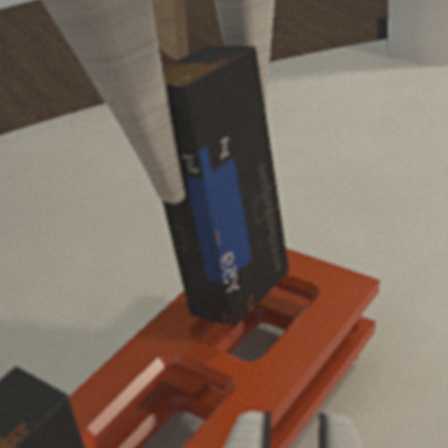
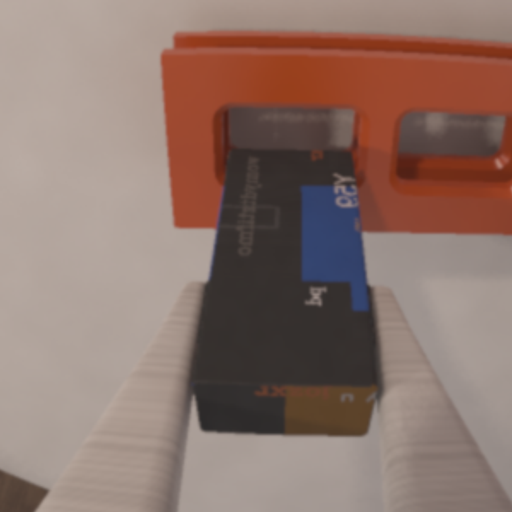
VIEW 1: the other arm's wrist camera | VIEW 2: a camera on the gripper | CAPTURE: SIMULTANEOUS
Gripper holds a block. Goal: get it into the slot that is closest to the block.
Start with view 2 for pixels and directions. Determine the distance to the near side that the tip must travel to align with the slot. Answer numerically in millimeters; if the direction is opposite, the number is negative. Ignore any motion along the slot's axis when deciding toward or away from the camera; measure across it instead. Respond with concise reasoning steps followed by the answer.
View 2: tip at (290, 176), slot at (290, 149)
View 1: tip at (240, 292), slot at (256, 310)
Let g be the gap along the axis, d the offset away from view 2's camera, and s the offset to the right in view 2
s ≈ 0.0 mm
In view 2 it looks 6.6 mm out along the axis: 0.43 g + 0.9 d = 6.6
In view 1 it looks 5.5 mm out along the axis: 0.76 g + 0.36 d - 0.53 s = 5.5
Solving: g = 4.9 mm, d = 5.0 mm
Answer: 5.0
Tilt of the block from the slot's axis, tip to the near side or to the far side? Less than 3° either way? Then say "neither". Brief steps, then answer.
If it were straight, the block would be seen about 28° from end-on
It's seen about 35° from end-on
Its rear end leans 35 - 28 = 7° to the far side, so its tip points to the near side
Answer: Near side
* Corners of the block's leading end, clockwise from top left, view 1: (187, 315), (246, 260), (291, 270), (234, 328)
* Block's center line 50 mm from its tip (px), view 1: (209, 129)
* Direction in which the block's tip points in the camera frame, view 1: [0.13, 0.78, 0.62]
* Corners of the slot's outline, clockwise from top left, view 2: (220, 109), (362, 112), (357, 187), (222, 184)
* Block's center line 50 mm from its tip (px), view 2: (286, 332)
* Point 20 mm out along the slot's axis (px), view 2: (290, 188)
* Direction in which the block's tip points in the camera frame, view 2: [0.04, -0.63, 0.78]
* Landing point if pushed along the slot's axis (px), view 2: (290, 167)
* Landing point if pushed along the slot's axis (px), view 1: (241, 305)
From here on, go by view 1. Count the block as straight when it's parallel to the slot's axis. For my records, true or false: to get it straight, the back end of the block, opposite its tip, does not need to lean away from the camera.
True
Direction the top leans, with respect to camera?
Away from the camera.
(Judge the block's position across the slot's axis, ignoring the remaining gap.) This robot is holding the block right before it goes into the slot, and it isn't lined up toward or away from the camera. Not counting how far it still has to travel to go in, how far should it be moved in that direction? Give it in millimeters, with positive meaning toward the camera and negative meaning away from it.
+2.9 mm
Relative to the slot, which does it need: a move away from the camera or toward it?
toward
